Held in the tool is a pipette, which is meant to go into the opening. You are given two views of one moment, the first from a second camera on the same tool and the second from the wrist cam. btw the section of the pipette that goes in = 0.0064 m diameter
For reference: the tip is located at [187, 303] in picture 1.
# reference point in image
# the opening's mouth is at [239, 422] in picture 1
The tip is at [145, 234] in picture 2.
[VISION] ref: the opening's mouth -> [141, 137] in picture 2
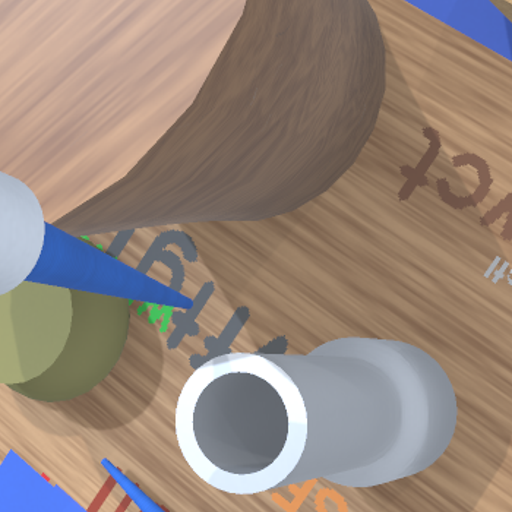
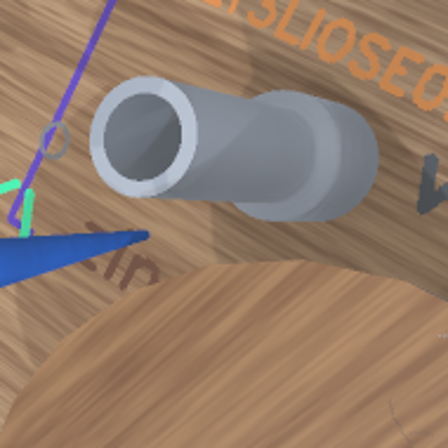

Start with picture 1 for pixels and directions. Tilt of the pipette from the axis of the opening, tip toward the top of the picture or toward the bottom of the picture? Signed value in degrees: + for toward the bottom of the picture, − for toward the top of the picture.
+5
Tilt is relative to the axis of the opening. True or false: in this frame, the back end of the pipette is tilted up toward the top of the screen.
True
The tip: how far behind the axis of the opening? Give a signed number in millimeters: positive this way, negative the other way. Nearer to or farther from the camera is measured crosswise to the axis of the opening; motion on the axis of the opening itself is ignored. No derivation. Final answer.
+3
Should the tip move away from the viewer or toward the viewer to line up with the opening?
Toward
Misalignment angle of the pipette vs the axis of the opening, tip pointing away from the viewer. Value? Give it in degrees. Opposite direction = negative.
0
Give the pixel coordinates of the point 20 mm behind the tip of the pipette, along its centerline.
[114, 278]
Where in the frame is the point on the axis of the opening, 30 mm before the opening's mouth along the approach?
[132, 433]
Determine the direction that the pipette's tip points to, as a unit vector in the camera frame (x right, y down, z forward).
[0.45, 0.19, 0.87]
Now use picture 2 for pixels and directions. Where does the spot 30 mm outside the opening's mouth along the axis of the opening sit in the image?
[19, 120]
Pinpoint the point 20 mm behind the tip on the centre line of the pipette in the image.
[64, 250]
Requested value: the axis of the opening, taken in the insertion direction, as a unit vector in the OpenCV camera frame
[0.60, -0.07, 0.79]
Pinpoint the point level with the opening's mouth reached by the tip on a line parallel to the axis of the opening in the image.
[172, 234]
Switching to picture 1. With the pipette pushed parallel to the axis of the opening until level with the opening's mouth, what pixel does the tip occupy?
[212, 306]
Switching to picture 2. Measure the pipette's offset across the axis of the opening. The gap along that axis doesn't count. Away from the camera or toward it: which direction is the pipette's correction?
Away from the camera.
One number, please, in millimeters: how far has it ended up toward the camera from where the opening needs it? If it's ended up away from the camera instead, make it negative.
+6 mm
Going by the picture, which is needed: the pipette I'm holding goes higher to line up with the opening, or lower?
higher
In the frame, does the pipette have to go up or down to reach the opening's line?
It has to go up in the frame.
